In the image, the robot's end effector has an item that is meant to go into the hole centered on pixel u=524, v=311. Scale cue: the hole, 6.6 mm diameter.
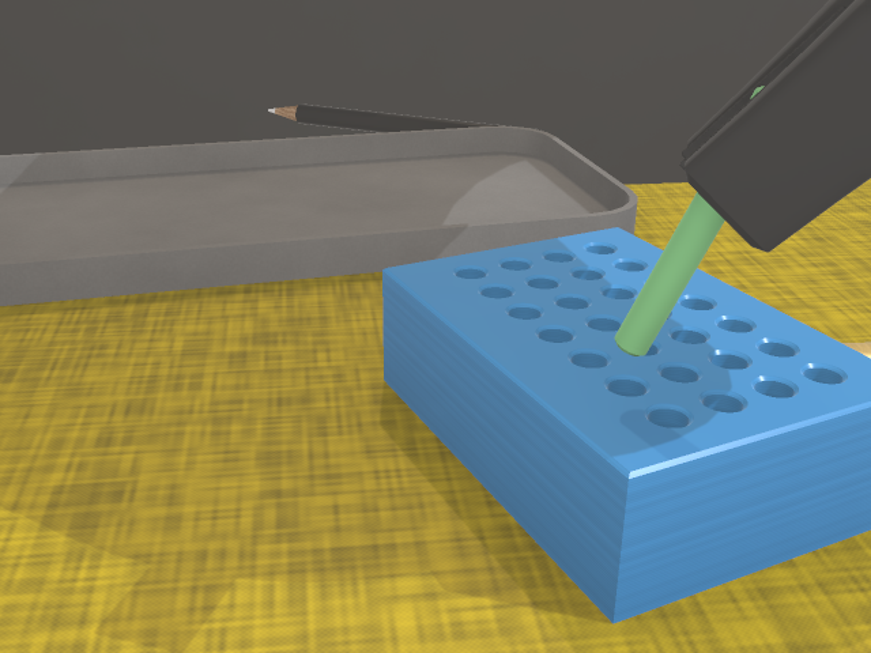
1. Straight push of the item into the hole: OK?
Not yet. Swing the item's top 22° left, pivoting on its tip. Shift the item 18.8 mm left and 31.2 mm farther from the camera. Then push it straight in.
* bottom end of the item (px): [628, 348]
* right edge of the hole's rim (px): [541, 312]
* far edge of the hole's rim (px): [526, 304]
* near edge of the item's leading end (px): [628, 354]
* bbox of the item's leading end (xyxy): [616, 340, 640, 356]
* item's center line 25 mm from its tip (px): [704, 217]
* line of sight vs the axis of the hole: 66°
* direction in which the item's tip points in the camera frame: [-0.37, 0.81, 0.45]
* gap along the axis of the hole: 8.8 mm
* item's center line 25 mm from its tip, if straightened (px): [643, 202]
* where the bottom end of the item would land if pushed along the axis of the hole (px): [623, 395]
